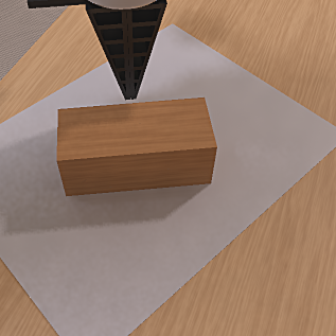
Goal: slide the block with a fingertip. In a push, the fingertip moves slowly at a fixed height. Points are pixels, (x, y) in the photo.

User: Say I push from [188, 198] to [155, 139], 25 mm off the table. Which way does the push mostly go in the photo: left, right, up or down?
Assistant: up

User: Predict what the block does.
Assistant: It slides, and turns counterclockwise by about 20° (seen from above).
